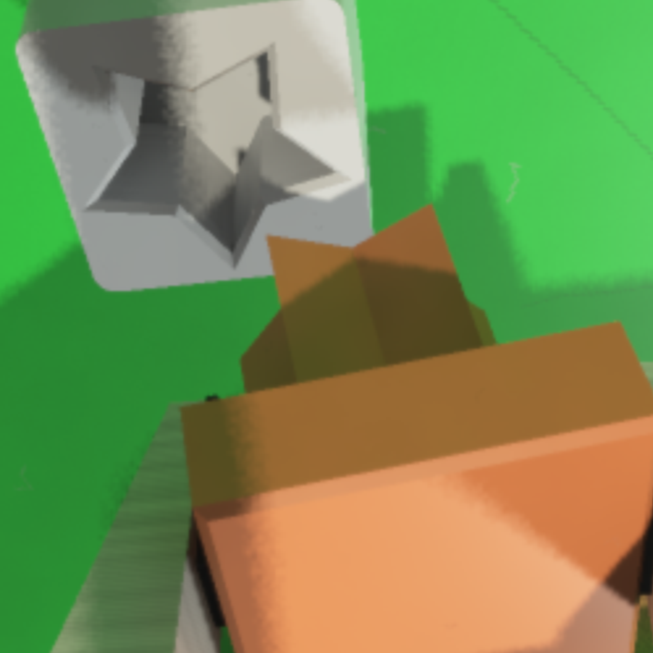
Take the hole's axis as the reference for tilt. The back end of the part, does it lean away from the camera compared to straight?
No
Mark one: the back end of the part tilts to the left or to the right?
right
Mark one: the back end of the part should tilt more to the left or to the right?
left
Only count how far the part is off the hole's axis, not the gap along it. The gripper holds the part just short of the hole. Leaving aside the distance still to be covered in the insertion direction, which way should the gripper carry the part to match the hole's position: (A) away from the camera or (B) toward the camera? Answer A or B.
B
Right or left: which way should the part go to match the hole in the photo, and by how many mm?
Left, 18.0 mm
